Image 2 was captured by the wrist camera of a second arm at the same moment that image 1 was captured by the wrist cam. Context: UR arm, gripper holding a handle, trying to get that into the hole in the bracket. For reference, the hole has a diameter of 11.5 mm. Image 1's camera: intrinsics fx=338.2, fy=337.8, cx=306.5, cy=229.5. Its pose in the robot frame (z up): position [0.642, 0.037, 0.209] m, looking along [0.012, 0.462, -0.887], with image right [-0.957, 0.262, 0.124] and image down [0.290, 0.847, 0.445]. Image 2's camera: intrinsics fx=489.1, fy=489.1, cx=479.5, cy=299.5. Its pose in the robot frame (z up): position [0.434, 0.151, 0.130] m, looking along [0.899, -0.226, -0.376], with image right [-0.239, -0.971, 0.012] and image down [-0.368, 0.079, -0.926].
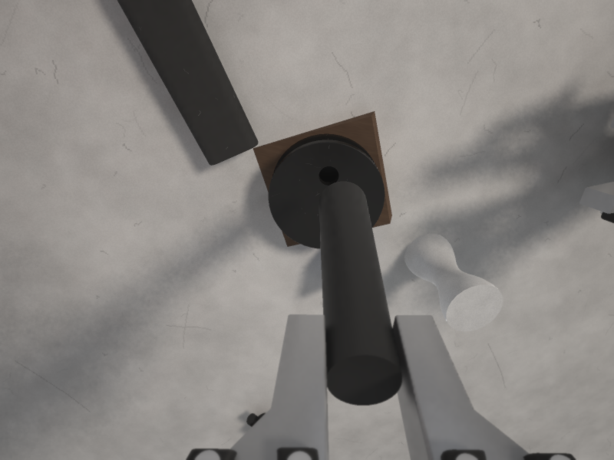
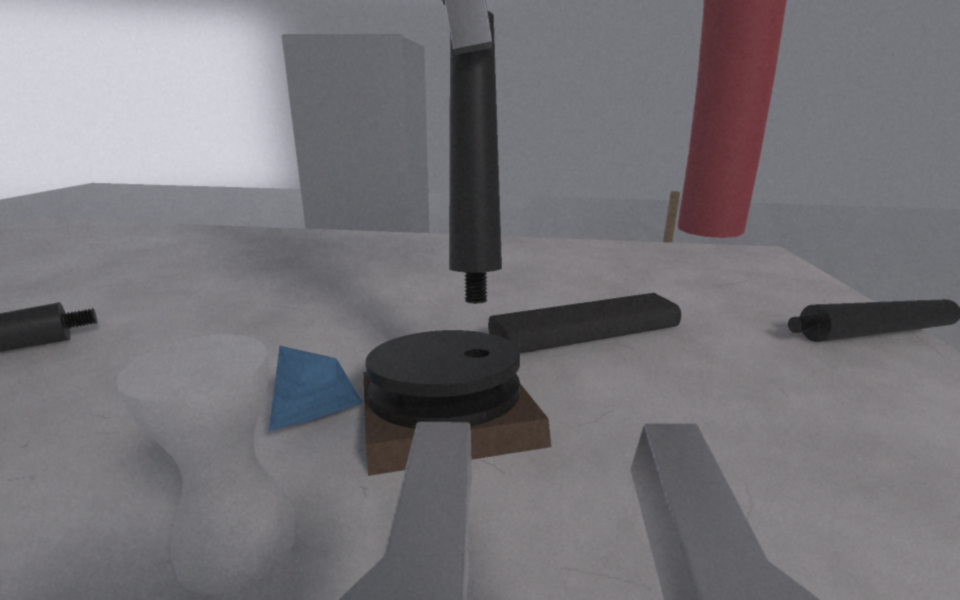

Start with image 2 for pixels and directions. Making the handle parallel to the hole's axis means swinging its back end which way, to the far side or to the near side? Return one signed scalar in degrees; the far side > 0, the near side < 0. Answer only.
-2
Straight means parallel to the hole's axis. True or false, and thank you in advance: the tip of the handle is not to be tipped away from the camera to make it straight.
False
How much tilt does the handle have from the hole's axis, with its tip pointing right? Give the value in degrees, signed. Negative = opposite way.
-1
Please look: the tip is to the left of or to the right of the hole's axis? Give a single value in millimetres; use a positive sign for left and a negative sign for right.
-0.2
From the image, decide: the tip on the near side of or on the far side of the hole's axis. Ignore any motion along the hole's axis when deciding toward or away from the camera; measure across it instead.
Near side
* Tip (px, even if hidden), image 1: [341, 192]
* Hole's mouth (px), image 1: [328, 176]
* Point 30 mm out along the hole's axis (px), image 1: [331, 196]
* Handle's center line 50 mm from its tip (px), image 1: [347, 242]
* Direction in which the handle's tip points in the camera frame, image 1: [0.04, -0.47, 0.88]
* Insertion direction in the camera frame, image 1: [0.01, -0.48, 0.88]
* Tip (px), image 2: [476, 301]
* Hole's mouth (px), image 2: [476, 353]
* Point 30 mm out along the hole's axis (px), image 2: [475, 288]
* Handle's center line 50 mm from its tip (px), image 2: [474, 181]
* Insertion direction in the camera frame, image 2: [0.02, 0.97, 0.24]
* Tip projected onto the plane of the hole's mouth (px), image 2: [477, 357]
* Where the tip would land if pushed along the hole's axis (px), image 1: [337, 175]
